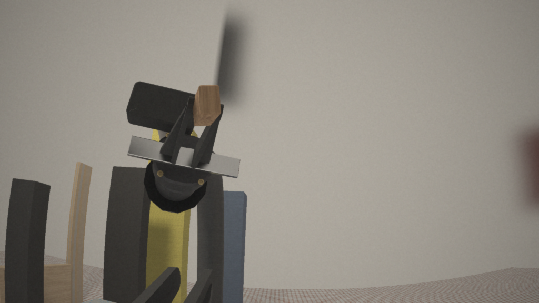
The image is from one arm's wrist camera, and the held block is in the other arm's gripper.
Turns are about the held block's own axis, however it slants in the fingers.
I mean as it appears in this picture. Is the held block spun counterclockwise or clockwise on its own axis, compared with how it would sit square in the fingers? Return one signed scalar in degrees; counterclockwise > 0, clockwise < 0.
16.6

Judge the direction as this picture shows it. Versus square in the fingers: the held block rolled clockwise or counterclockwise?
Counterclockwise

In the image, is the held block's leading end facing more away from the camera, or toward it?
Toward

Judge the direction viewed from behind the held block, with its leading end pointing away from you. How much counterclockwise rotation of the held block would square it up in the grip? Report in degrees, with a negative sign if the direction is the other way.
16.6
